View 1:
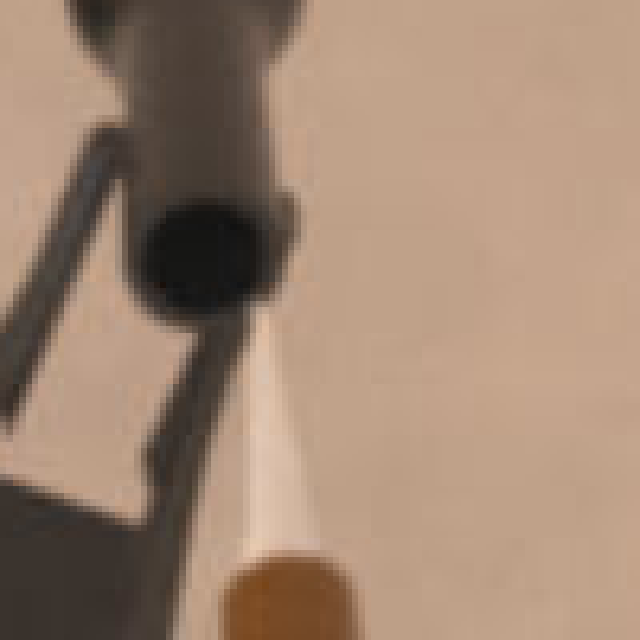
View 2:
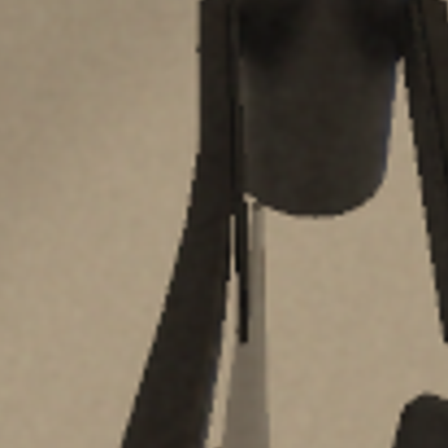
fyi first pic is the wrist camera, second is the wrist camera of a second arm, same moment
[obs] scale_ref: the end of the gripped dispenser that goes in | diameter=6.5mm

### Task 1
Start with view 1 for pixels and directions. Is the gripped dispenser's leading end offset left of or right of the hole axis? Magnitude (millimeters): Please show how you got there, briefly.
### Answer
Leading end at (258, 309), hole at (204, 258)
Gap along the axis ≈ 7.7 mm
Pushed straight in, it lands at (254, 270)
Its miss has a component of 49.7 px right
Scale that way ≈ 10.38 px/mm
Offset = 49.7 / 10.38 = 4.8 mm
Answer: Right, 4.8 mm
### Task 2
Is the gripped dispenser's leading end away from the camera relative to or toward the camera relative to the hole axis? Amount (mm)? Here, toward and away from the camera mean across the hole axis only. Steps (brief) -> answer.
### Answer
View 1: leading end at (258, 309), hole at (204, 258)
View 2: leading end at (256, 206), hole at (308, 159)
Let g be the gap along the axis, d the offset away from view 1's camera, and s the offset to the right in view 1
s ≈ 4.8 mm
In view 1 it looks 5.0 mm out along the axis: 0.45 g + 0.89 d - 0.02 s = 5.0
In view 2 it looks 5.4 mm out along the axis: 0.71 g + 0.66 d - 0.26 s = 5.4
Solving: g = 7.6 mm, d = 1.9 mm
Answer: Away, 1.9 mm
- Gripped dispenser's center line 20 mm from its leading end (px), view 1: (269, 419)
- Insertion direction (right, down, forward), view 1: [0.01, -0.67, 0.74]
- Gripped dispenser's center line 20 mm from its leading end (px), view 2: (251, 328)
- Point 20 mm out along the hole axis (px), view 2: (298, 289)
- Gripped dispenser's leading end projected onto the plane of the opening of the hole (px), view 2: (259, 154)
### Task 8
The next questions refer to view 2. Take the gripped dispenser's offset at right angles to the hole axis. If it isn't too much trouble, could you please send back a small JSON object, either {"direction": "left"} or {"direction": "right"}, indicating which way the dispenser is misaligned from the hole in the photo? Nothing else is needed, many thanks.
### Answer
{"direction": "left"}
